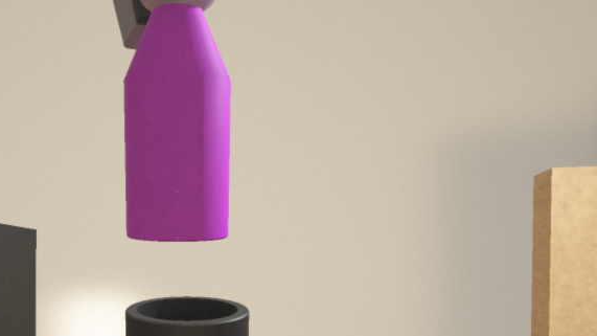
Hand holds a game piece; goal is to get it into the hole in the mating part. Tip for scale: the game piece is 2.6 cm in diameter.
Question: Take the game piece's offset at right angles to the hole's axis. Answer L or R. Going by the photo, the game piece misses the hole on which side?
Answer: L
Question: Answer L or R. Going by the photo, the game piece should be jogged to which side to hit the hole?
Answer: R
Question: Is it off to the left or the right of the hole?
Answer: left
